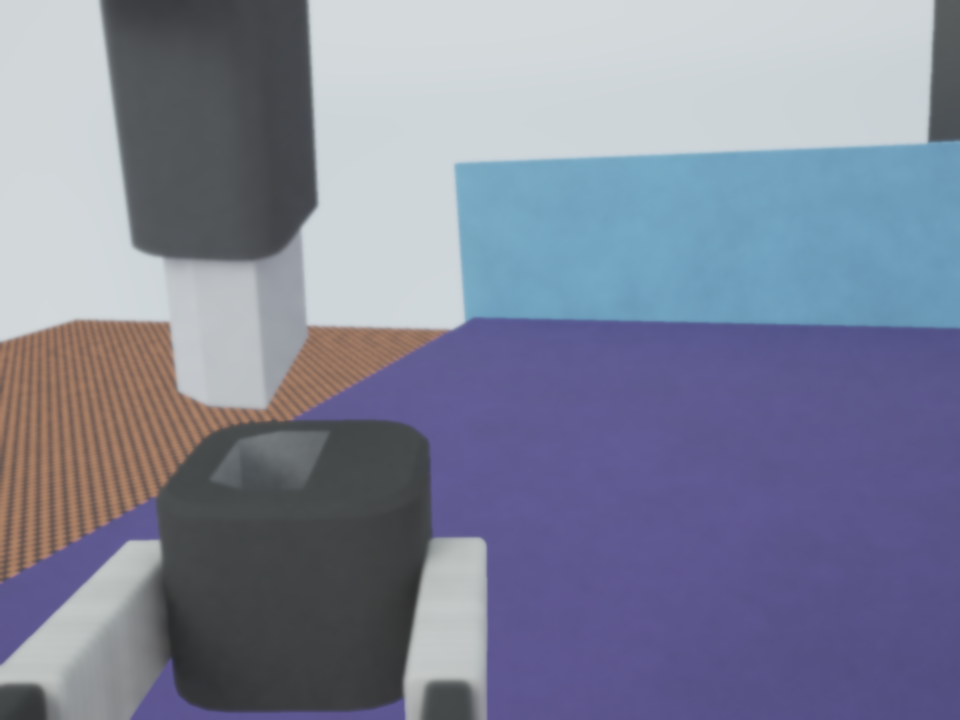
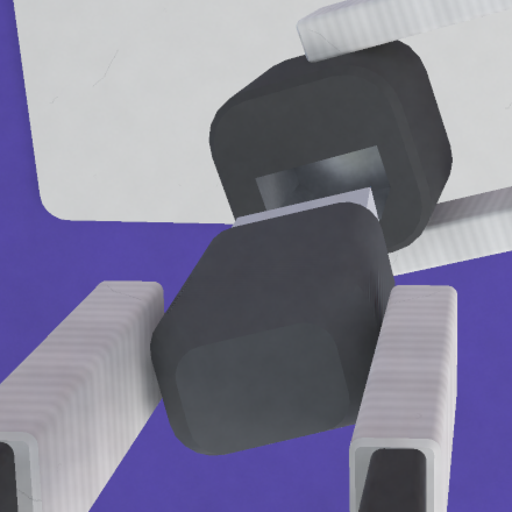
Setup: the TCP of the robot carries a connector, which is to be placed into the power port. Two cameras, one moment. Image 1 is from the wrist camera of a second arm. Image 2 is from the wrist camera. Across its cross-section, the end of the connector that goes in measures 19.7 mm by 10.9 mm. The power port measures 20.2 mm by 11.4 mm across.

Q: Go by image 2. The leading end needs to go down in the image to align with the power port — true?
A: No
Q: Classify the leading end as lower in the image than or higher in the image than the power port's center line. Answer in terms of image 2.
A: Lower
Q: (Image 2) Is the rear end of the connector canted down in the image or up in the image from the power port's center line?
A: Up
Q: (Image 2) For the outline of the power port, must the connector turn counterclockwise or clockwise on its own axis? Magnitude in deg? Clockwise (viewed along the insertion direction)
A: 4.3° counterclockwise
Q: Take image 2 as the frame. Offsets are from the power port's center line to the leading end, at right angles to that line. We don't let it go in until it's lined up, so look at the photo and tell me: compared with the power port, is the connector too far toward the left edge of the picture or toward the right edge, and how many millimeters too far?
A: Toward the right edge, 0.7 mm
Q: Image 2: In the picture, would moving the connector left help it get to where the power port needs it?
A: Yes
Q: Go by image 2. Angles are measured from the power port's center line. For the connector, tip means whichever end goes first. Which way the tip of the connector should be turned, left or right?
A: It should be turned to the right.
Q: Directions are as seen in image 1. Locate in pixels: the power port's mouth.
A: x=271, y=458
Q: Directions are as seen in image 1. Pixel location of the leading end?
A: x=243, y=369
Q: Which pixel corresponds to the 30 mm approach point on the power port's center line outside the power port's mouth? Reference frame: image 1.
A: x=253, y=212
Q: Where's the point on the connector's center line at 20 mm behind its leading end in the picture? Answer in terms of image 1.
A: x=229, y=207
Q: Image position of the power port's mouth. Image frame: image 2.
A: x=327, y=196
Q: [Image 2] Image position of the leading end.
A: x=313, y=237
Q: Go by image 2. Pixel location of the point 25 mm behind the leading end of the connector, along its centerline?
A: x=295, y=291
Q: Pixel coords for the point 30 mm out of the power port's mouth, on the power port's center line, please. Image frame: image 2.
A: x=271, y=269
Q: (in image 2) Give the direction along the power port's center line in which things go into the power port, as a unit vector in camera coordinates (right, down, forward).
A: [0.12, -0.24, 0.96]
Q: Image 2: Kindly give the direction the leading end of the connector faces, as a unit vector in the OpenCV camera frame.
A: [-0.05, -0.15, 0.99]
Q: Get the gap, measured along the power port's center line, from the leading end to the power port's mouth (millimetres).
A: 11.3
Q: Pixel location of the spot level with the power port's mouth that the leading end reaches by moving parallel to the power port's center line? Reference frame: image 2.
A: x=331, y=211
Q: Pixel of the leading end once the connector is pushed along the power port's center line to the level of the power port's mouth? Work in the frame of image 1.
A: x=250, y=458
